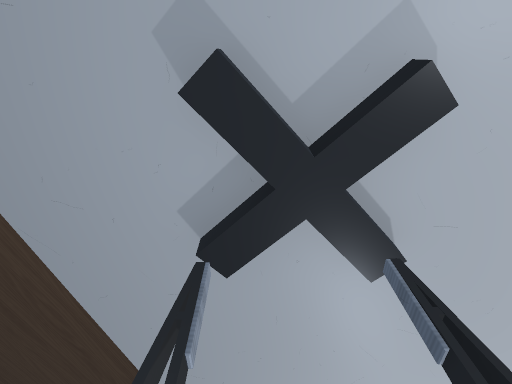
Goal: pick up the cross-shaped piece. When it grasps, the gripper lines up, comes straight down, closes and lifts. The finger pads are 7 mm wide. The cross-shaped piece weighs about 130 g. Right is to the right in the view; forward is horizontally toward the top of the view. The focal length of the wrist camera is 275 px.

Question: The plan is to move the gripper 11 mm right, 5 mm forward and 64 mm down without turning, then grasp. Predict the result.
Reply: It's held firmly, and lifts cleanly.
